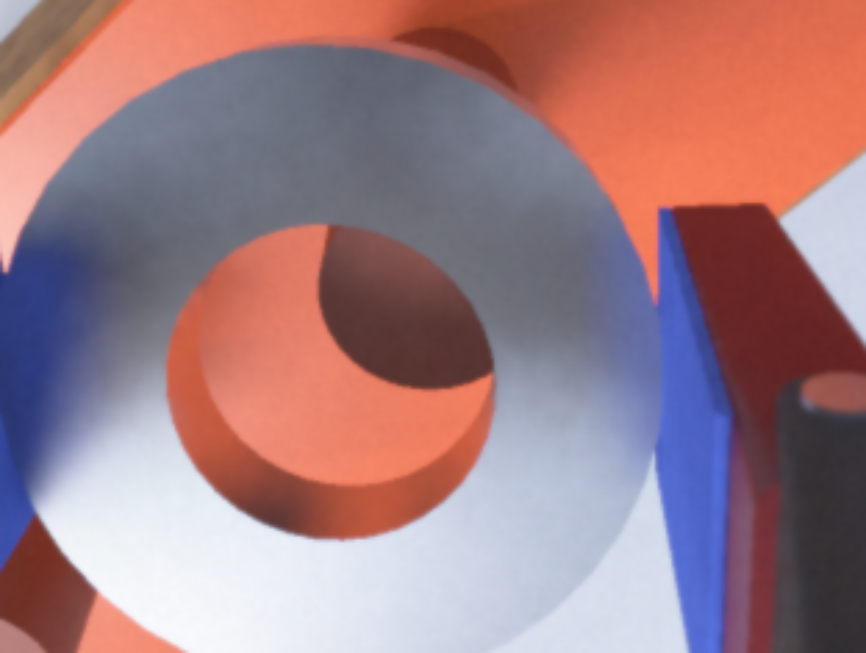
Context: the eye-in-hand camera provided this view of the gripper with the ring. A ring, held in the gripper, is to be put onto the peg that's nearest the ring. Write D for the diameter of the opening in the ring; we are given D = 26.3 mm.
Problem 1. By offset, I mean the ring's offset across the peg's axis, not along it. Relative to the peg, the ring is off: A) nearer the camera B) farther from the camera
B

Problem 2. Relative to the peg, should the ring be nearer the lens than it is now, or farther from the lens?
Nearer

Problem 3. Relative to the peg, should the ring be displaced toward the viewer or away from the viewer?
Toward the viewer

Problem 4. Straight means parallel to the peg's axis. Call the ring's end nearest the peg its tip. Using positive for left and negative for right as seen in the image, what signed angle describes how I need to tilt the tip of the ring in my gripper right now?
3°

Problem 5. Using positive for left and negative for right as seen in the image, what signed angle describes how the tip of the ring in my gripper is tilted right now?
-3°

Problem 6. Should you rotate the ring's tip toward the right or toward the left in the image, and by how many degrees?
Toward the left, 3°

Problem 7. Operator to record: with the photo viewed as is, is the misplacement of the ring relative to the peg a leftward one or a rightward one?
Leftward

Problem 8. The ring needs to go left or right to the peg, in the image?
Right

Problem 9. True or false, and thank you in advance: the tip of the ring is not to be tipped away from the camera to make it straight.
True

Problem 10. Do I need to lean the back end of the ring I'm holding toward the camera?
No.

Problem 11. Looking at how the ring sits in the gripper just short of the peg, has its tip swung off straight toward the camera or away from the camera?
Its tip has swung 13° away from the camera.
